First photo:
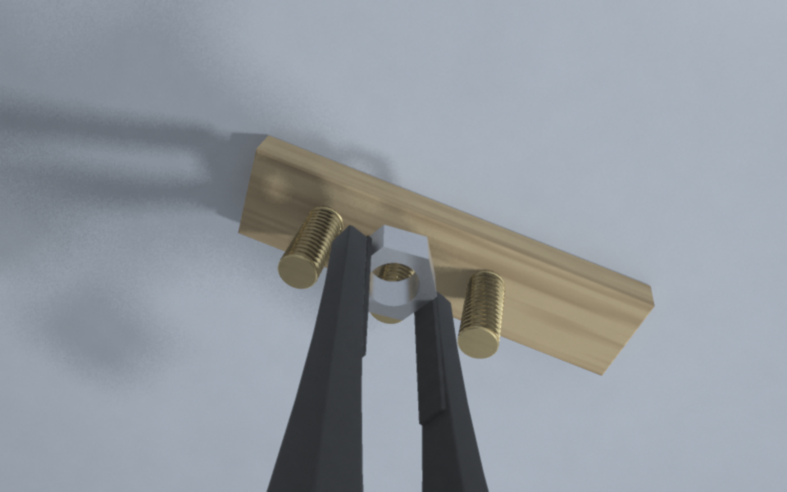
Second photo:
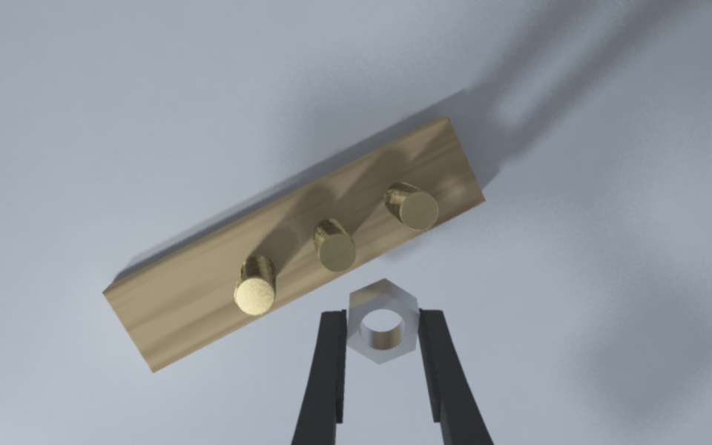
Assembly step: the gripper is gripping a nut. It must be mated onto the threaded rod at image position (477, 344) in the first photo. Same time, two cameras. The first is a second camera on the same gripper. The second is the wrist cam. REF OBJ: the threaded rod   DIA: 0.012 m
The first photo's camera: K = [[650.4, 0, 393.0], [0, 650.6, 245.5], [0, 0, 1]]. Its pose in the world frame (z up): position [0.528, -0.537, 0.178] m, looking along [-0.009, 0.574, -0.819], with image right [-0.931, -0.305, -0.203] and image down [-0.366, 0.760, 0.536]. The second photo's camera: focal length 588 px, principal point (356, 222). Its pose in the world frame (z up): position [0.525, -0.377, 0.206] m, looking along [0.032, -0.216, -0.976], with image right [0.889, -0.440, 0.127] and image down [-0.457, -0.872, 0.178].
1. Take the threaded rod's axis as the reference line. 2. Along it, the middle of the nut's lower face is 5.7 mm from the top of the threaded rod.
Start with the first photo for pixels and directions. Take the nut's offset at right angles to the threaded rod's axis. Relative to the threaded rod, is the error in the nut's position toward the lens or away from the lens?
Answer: Toward the lens
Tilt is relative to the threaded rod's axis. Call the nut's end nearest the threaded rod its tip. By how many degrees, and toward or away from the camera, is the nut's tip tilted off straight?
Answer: 3 degrees, away from the camera.
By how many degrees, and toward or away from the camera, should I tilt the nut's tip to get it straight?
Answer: 3 degrees, toward the camera.
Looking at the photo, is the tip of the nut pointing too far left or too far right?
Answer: It's pointing too far left.
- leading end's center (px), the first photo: (393, 261)
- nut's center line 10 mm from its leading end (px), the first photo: (393, 284)
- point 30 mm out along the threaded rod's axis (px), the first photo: (465, 426)
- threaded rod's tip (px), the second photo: (255, 296)
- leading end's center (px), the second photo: (381, 312)
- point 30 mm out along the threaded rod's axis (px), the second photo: (250, 334)
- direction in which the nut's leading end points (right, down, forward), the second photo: [0.01, -0.33, 0.94]
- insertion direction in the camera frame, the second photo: [-0.13, -0.18, 0.98]
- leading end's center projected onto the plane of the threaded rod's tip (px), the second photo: (378, 306)
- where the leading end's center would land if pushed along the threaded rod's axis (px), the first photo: (397, 249)
